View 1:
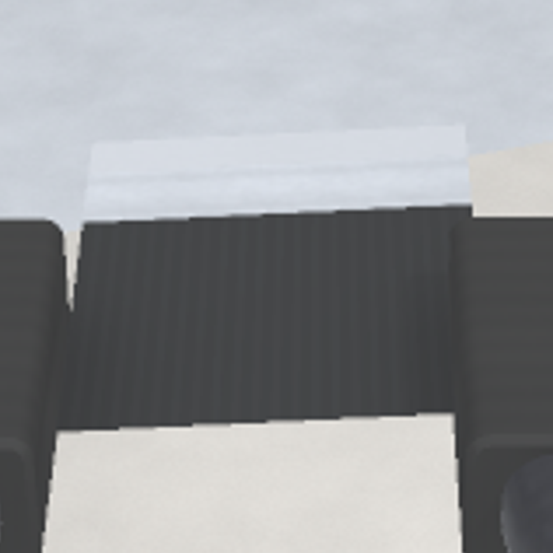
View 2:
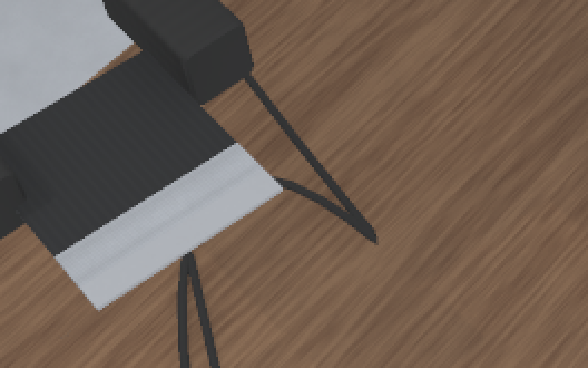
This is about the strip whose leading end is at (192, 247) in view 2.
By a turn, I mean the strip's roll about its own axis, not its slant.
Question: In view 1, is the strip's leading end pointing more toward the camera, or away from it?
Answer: Away
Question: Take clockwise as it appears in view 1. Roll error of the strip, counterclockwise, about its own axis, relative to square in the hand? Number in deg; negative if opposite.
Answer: +3
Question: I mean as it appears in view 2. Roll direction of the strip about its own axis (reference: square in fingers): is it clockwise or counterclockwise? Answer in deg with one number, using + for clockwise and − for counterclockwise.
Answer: +3
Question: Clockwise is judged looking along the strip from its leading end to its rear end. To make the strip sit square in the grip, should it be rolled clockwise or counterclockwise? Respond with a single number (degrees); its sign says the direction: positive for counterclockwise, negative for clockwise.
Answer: +3
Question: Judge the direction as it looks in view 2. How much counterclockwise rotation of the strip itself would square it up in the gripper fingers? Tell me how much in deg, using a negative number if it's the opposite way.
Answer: +3
